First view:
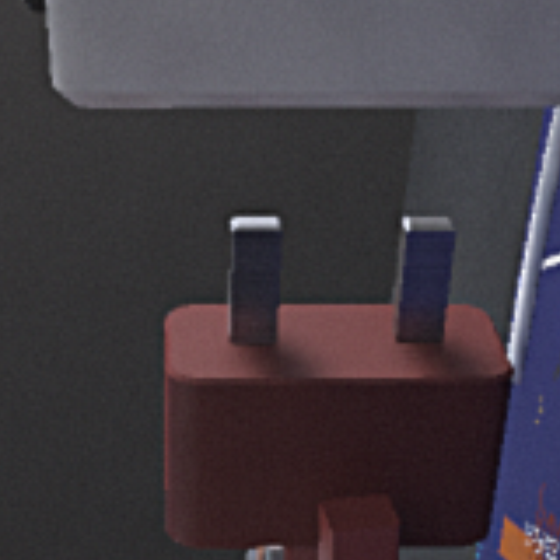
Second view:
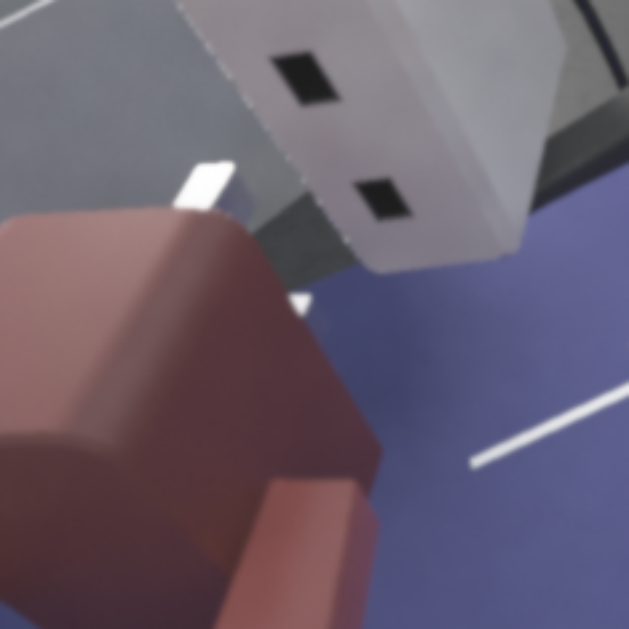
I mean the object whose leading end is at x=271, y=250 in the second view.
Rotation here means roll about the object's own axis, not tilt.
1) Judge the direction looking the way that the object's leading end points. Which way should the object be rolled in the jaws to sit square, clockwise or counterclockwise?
Clockwise

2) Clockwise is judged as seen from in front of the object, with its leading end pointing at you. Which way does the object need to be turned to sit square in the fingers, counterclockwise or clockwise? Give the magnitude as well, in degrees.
5° counterclockwise

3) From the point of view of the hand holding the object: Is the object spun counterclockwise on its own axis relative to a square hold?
Yes
